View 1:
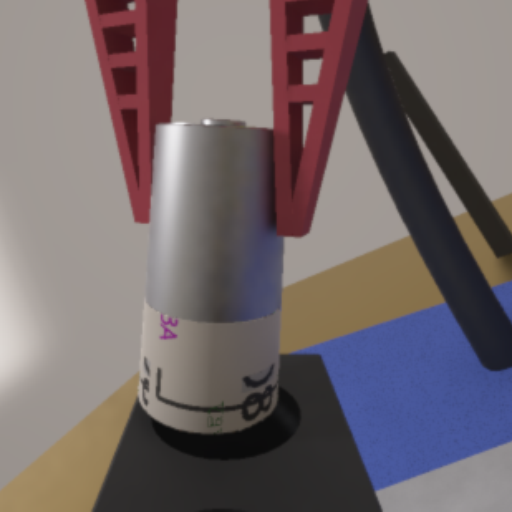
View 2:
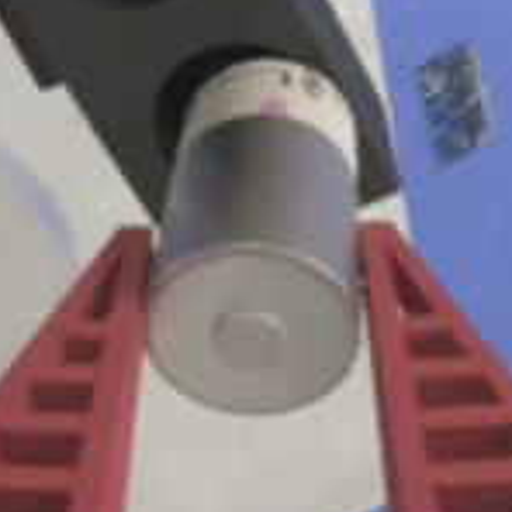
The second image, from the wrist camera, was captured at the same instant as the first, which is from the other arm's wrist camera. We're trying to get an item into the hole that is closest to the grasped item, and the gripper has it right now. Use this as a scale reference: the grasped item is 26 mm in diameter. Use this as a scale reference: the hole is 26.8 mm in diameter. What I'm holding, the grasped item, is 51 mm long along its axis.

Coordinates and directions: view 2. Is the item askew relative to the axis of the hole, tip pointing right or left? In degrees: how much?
Right, 3°
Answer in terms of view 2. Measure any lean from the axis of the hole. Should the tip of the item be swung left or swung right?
It should be swung left.
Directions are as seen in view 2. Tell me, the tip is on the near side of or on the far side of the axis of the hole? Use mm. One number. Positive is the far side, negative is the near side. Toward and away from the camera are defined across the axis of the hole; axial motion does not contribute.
+1.6
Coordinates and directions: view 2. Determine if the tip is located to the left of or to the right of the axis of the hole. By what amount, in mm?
Right, 4.8 mm
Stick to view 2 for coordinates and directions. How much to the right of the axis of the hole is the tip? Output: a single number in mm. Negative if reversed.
+4.8
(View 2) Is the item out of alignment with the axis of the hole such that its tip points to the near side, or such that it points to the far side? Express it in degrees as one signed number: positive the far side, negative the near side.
-1
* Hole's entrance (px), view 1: (226, 410)
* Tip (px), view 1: (208, 391)
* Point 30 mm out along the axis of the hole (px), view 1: (226, 240)
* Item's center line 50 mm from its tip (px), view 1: (222, 126)
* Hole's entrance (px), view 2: (238, 122)
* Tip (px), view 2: (269, 135)
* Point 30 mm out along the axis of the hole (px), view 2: (235, 225)
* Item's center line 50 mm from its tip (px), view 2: (250, 337)
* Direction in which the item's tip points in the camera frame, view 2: [0.05, -0.38, 0.92]
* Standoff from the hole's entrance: 1.3 mm
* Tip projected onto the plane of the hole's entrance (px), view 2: (269, 131)
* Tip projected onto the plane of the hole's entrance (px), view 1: (208, 399)
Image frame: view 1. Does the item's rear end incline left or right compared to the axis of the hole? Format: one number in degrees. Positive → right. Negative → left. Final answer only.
+3
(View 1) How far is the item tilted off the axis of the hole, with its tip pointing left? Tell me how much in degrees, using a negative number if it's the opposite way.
+3
